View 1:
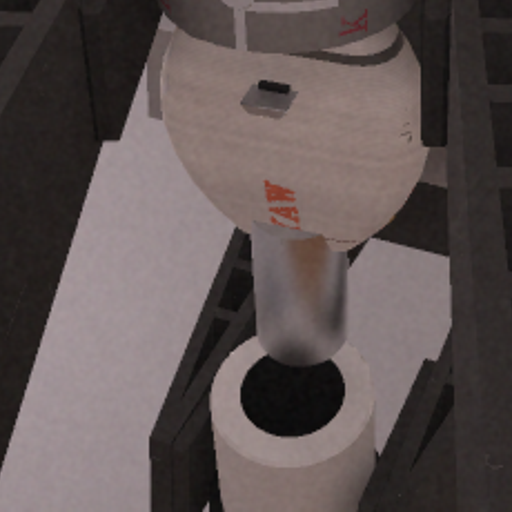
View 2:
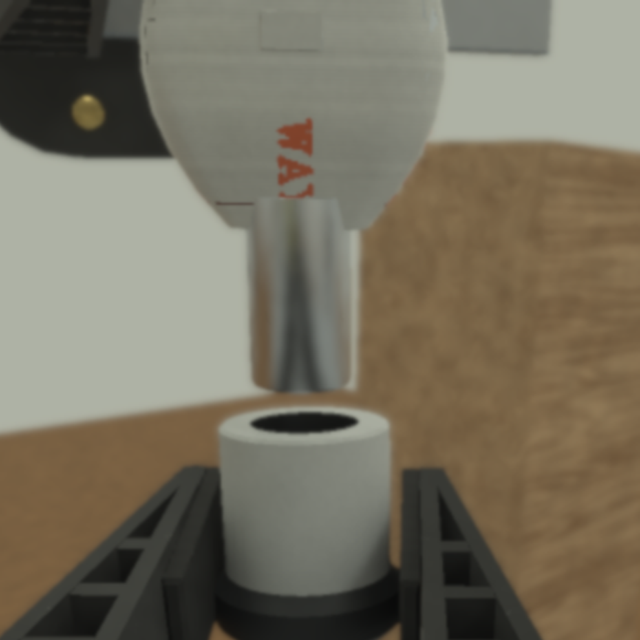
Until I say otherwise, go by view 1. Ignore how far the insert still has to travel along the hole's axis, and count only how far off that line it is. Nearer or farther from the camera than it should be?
farther

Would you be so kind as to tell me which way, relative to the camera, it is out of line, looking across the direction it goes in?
Away from the camera

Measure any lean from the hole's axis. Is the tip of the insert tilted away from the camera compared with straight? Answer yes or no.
no

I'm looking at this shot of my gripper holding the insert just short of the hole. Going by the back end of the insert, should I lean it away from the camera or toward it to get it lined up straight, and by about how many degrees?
Toward the camera, 4°

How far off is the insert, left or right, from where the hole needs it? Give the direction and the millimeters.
1.5 mm right
